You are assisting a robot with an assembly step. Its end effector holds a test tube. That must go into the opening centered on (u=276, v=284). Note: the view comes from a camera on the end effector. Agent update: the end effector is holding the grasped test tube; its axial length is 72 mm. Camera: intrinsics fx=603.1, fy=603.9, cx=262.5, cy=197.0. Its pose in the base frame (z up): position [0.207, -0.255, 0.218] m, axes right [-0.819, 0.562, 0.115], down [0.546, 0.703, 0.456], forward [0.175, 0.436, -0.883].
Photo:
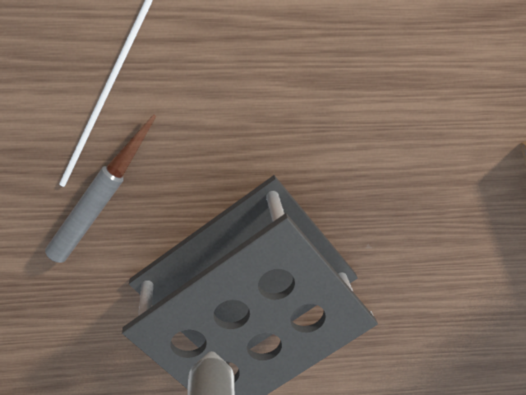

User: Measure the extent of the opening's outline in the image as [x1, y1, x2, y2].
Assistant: [258, 269, 294, 299]
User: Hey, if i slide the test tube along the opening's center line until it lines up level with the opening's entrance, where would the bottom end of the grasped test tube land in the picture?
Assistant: [207, 290]
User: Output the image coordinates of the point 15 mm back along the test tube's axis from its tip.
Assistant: [211, 383]
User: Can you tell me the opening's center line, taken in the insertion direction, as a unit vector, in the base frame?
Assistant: [0.00, 0.00, -1.00]
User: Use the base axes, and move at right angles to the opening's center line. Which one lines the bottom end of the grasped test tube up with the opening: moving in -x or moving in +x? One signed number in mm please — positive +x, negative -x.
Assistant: -21.2
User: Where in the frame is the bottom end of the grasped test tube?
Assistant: [211, 356]
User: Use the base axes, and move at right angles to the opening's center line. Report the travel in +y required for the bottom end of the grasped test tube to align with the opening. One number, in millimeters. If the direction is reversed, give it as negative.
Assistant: 14.1
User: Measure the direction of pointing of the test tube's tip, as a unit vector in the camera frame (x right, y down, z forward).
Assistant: [-0.07, -0.28, 0.96]
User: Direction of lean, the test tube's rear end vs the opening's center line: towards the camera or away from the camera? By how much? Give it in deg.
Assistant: towards, 11.2°
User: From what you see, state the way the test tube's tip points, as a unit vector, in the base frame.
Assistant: [0.08, 0.18, -0.98]
